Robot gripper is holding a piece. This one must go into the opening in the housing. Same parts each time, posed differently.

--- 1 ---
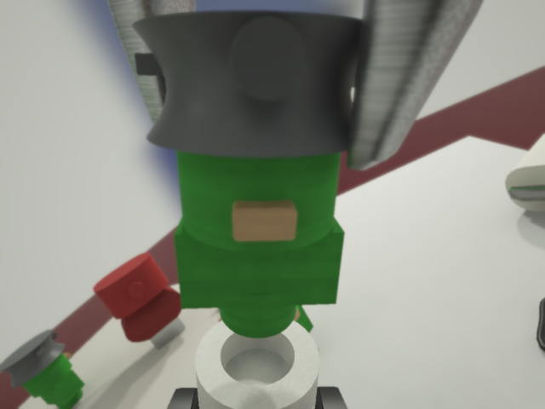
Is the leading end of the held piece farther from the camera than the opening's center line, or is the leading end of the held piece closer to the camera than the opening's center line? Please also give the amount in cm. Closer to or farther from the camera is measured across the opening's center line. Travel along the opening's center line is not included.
0.0 cm

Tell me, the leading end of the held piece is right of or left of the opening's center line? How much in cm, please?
0.0 cm
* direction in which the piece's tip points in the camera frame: [-0.01, 0.92, 0.39]

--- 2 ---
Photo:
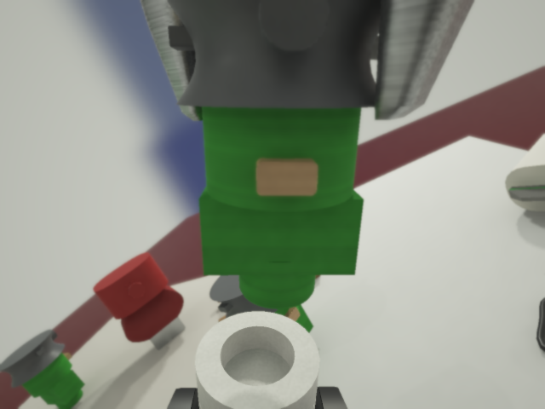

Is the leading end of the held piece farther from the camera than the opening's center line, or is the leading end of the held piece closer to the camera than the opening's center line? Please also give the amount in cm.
0.3 cm farther

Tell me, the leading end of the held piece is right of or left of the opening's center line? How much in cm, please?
0.4 cm right
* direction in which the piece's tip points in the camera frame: [-0.01, 0.94, 0.34]

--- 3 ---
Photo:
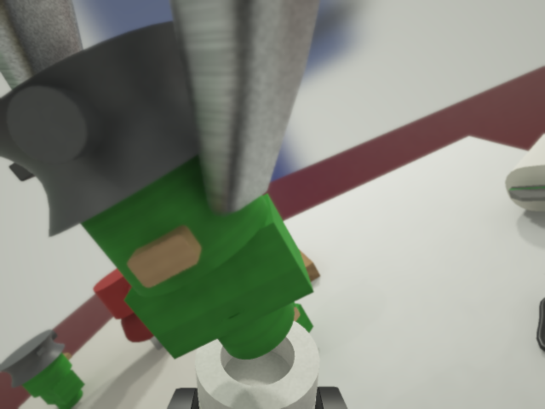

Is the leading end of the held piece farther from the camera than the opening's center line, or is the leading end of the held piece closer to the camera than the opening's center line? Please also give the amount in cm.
0.3 cm closer

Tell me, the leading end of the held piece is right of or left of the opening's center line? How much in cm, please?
0.1 cm right
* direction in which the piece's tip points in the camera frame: [0.48, 0.82, 0.33]
